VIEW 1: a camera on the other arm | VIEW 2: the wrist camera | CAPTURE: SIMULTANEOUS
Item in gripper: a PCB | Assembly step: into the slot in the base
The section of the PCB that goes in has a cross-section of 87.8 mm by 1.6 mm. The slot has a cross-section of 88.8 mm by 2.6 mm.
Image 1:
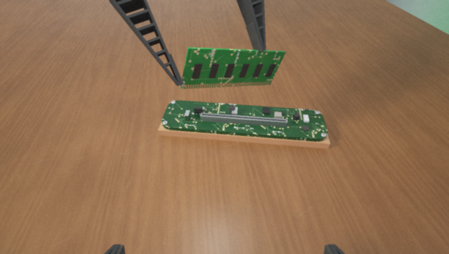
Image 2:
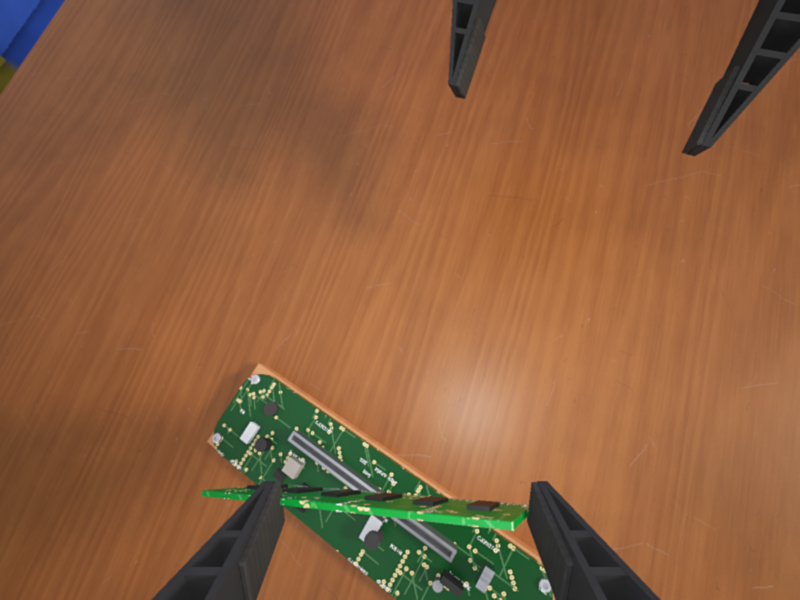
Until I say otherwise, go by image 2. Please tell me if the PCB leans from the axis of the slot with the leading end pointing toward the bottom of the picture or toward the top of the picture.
Down
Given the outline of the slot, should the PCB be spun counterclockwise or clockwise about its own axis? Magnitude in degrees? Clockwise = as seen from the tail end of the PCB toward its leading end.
Clockwise, 31°
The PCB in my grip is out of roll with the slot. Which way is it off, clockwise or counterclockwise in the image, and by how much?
Counterclockwise, by 31°.
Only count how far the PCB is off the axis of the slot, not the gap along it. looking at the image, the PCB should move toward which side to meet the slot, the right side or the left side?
the left side
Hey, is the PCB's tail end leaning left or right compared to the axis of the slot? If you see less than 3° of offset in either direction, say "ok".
Left
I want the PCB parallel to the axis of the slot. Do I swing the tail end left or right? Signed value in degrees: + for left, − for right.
-14
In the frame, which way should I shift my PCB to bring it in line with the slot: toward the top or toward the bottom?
bottom
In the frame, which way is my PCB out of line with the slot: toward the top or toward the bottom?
top
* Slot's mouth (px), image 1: (243,117)
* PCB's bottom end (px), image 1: (229,86)
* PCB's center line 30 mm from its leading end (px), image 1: (240,55)
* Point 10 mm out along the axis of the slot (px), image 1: (244,110)
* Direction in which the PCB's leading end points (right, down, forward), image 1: [-0.27, 0.70, 0.66]
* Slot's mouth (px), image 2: (365,491)
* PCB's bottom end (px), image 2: (389,495)
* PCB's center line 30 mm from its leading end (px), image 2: (338,504)
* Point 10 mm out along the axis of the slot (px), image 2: (359,496)
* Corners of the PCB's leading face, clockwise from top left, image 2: (287,484), (524,504), (524,510), (286,489)
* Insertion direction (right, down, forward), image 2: [0.17, 0.28, 0.94]
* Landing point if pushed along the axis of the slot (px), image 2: (414,472)
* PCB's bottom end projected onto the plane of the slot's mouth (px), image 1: (228,129)
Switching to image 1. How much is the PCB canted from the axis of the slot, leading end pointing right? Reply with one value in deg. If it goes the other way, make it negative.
-15
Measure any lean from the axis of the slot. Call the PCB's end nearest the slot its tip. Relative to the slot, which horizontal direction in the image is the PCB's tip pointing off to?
Left
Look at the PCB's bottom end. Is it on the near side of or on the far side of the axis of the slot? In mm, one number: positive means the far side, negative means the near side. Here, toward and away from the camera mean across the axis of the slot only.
-18.6
